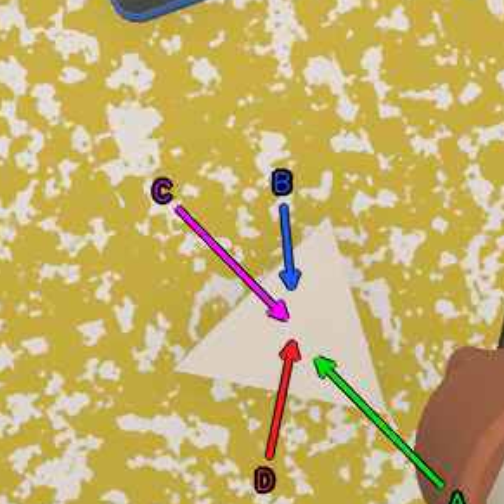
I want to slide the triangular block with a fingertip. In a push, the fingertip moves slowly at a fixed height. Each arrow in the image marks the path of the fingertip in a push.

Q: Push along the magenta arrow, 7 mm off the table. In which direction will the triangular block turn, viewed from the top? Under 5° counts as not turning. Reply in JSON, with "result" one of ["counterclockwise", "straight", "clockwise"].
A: {"result": "straight"}
